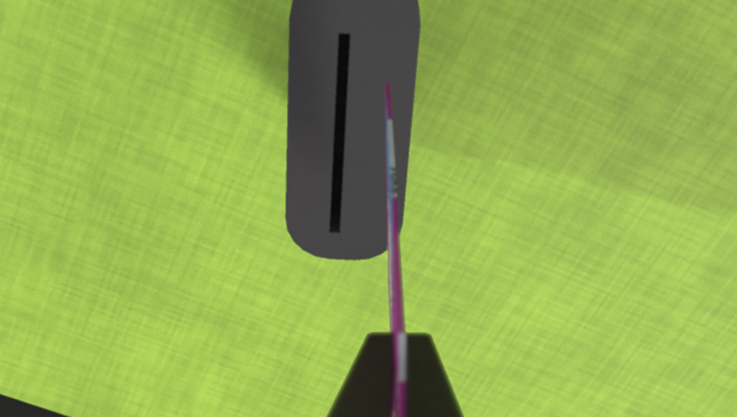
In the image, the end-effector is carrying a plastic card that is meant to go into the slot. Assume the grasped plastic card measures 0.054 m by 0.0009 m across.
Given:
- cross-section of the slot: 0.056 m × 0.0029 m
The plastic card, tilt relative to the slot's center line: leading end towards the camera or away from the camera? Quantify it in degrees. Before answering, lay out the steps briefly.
If it were straight, the plastic card would be seen about 28° from end-on
It's seen about 30° from end-on
Its back end leans 30 - 28 = 2° away from the camera, so its leading end points towards the camera
Answer: Towards, 2 deg
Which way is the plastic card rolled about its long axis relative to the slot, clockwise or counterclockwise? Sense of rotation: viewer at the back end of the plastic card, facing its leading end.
Counterclockwise
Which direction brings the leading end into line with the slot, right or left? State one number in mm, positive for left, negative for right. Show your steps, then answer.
Leading end at (388, 189), slot at (339, 138)
Gap along the axis ≈ 27.3 mm
Pushed straight in, it lands at (386, 140)
Its miss has a component of 47.0 px right
Scale that way ≈ 3.89 px/mm
Offset = 47.0 / 3.89 = 12.1 mm
Answer: 12.1
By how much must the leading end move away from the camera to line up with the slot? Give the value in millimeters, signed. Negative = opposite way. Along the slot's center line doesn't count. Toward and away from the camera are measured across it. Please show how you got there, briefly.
Leading end at (388, 189), slot at (339, 138)
Gap along the axis ≈ 27.3 mm
Pushed straight in, it lands at (386, 140)
Its miss has a component of 2.0 px away from the camera
Scale that way ≈ 3.55 px/mm
Offset = 2.0 / 3.55 = 0.6 mm
Answer: -0.6
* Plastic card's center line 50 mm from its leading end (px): (395, 325)
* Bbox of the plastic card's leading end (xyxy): [385, 88, 391, 279]
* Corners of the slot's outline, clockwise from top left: (338, 33), (350, 33), (340, 233), (329, 232)
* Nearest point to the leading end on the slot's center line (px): (336, 187)
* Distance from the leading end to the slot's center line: 12.1 mm
